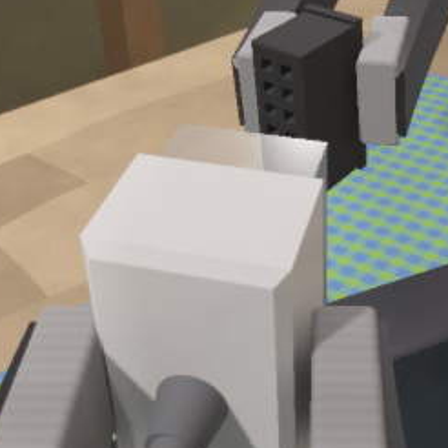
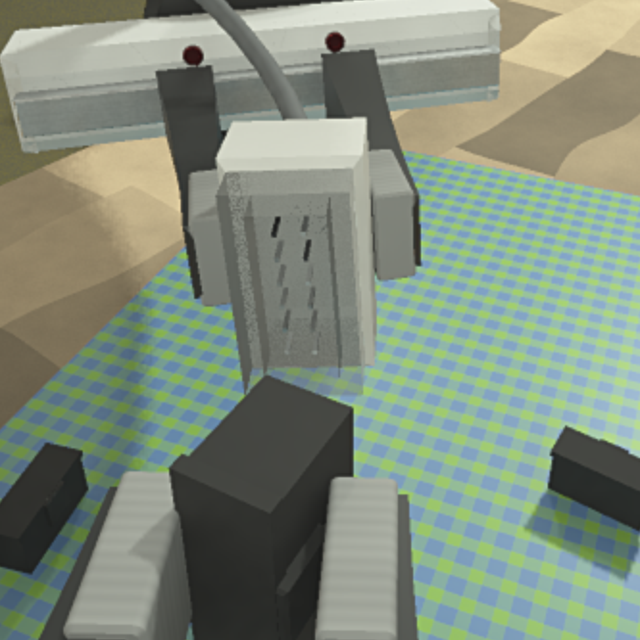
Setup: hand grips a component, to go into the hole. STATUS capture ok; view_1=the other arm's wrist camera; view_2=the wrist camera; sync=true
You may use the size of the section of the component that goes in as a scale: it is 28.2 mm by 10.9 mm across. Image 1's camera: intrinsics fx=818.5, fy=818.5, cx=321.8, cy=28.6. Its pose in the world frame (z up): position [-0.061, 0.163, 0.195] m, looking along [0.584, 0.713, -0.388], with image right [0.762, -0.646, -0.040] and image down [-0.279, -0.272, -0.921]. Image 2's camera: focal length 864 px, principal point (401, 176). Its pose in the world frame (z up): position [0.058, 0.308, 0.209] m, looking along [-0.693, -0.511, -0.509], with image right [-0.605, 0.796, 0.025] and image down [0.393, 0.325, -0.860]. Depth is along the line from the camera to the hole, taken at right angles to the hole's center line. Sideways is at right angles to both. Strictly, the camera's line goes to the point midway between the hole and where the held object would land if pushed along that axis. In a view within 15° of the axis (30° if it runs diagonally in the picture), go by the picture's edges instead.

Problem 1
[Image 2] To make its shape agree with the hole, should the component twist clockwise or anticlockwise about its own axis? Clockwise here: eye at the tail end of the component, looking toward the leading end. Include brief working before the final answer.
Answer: Across its leading end, its midline runs from (272, 465) to (354, 499)
Matched to the hole, that would run from (273, 467) to (354, 497)
So it's rolled about 4° clockwise
So: anticlockwise
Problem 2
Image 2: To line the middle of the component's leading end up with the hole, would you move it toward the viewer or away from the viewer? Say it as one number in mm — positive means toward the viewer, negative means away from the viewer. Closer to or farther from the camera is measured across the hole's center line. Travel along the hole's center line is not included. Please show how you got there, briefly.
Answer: Image 2: leading end at (312, 482), hole at (293, 301)
Image 1: leading end at (280, 124), hole at (257, 246)
Let g be the gap along the axis, d the offset away from image 2's camera, and s the offset to the right in image 2
s ≈ 6.1 mm
In image 2 it looks 19.7 mm out along the axis: 0.58 g + 0.81 d - 0.03 s = 19.7
In image 1 it looks 19.5 mm out along the axis: 0.71 g - 0.6 d - 0.36 s = 19.5
Solving: g = 32.0 mm, d = 1.7 mm
So: 1.7
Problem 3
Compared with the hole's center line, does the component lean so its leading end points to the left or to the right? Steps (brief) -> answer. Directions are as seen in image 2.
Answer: Leading end at (312, 482)
10 mm back along its center line: (263, 548)
If it were straight, that would be at (303, 555)
The difference has a component of 41.0 px to the left
At about 9.57 px/mm, that's 41.0 / 9.57 = 4.3 mm
Its tail end leans asin(4.3 / 10) = 25° that way, so its leading end points to the right
So: right
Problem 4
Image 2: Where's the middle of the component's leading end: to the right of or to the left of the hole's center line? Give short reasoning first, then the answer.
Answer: Leading end at (312, 482), hole at (293, 301)
Gap along the axis ≈ 31.9 mm
Pushed straight in, it lands at (333, 316)
Its miss has a component of 41.5 px to the right
Scale that way ≈ 6.83 px/mm
Offset = 41.5 / 6.83 = 6.1 mm
So: right
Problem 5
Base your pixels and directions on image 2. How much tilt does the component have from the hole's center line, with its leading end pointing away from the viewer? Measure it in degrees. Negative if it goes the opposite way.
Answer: -6
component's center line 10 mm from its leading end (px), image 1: (318, 99)
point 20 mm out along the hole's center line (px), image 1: (295, 156)
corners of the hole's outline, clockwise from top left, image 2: (243, 217), (326, 214), (339, 378), (264, 380)
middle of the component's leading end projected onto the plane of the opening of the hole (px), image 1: (218, 256)
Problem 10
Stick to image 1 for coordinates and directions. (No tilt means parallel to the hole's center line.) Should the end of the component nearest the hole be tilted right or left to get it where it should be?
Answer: right
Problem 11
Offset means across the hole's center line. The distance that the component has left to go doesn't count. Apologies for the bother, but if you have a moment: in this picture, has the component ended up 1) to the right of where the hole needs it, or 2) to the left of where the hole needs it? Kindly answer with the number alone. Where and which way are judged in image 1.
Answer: 2
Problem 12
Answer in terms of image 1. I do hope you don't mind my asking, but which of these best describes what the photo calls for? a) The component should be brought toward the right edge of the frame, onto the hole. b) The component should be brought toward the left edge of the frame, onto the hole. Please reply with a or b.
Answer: a
